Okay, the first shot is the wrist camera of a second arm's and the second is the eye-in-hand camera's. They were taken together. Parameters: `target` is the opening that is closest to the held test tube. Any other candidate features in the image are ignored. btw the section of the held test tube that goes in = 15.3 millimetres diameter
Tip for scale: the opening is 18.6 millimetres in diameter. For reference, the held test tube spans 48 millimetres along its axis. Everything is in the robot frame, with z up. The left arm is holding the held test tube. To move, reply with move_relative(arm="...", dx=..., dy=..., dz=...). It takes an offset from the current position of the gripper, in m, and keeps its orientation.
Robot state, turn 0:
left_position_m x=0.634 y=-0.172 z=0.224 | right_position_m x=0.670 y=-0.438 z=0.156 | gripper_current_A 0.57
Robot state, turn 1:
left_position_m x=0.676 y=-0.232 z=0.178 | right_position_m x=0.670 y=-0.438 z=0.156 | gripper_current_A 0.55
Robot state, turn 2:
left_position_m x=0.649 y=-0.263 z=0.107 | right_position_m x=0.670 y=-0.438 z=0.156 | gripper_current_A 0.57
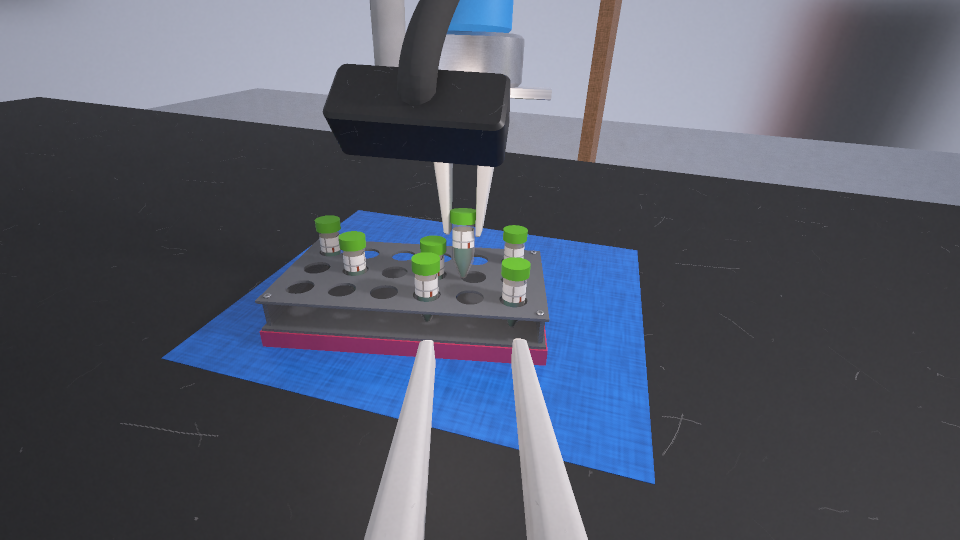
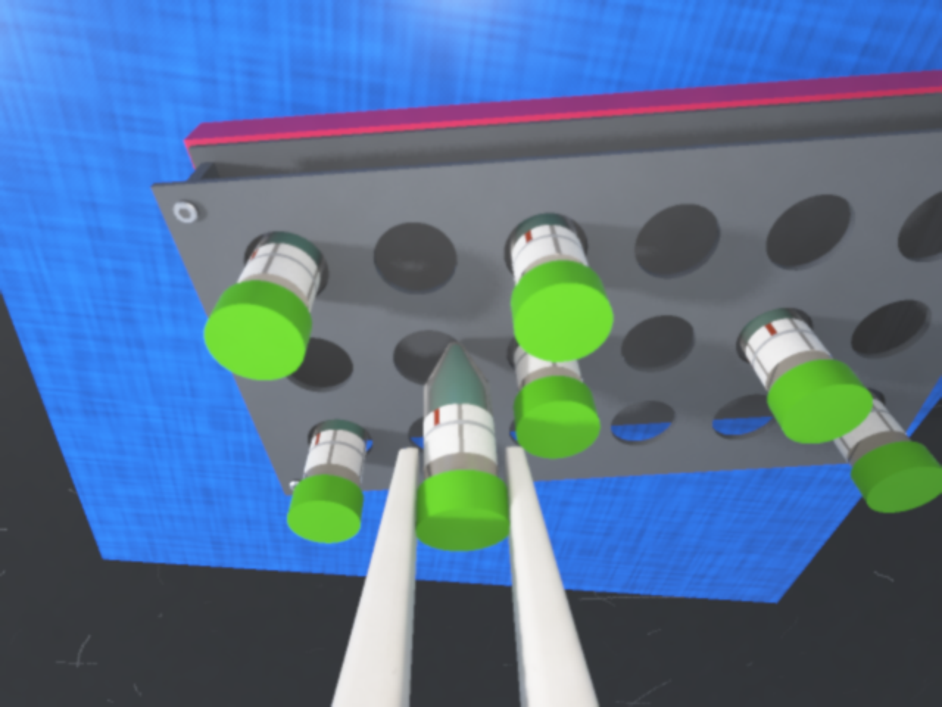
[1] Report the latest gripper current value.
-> 0.57 A
